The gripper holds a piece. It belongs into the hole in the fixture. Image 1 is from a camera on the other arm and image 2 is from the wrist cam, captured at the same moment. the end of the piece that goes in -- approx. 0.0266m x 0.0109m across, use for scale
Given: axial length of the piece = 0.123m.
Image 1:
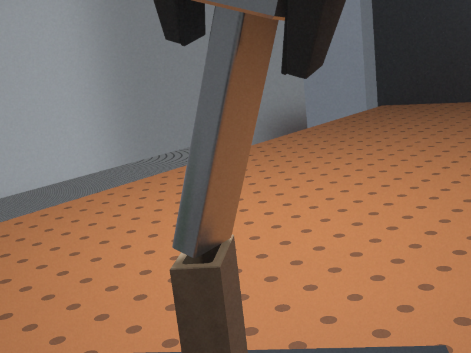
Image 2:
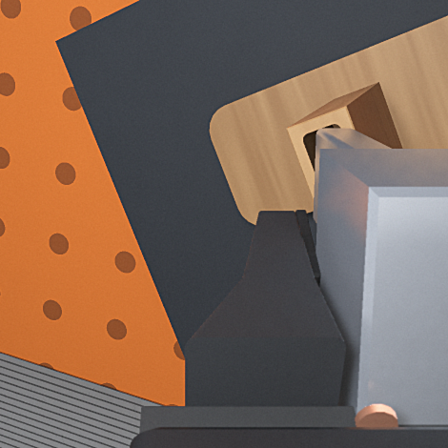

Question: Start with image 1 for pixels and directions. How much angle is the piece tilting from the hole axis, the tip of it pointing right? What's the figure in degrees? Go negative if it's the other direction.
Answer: -16.7
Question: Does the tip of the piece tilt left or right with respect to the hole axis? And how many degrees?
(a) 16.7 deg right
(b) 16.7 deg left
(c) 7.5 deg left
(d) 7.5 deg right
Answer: b
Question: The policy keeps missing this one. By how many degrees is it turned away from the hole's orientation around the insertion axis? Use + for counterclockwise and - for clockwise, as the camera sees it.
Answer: -22.4°
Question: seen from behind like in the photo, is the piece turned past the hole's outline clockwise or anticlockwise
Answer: clockwise
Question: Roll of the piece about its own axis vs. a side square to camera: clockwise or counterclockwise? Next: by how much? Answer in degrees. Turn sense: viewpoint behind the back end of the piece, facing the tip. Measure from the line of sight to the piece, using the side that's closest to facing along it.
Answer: 29.0 deg clockwise
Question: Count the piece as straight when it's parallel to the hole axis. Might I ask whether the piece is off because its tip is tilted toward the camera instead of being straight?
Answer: No
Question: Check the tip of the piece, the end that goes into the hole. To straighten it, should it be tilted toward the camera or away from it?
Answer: Toward the camera
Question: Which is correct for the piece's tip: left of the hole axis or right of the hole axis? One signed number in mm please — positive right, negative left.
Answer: 0.0
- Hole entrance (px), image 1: [204, 250]
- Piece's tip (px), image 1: [203, 241]
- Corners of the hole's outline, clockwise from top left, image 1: [197, 239], [224, 237], [212, 263], [181, 264]
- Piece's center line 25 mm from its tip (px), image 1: [215, 180]
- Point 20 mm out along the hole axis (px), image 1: [197, 199]
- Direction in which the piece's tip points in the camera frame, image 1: [-0.19, 0.92, 0.33]
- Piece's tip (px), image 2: [334, 176]
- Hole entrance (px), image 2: [336, 173]
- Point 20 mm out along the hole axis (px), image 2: [323, 188]
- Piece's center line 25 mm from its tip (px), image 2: [352, 192]
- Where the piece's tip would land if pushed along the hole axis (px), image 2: [336, 173]
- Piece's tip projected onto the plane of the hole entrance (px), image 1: [204, 250]
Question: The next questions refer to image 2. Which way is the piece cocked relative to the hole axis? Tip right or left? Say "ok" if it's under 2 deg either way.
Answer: Left
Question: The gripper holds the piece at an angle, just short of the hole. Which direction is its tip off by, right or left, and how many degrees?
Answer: Left, 19.1 degrees
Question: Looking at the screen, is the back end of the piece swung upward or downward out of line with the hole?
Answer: upward
